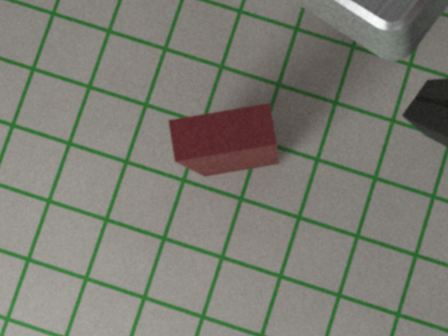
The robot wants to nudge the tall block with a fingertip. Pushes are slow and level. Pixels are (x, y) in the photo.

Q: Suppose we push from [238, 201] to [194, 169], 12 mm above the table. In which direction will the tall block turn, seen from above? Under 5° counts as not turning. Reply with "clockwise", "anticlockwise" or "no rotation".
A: clockwise
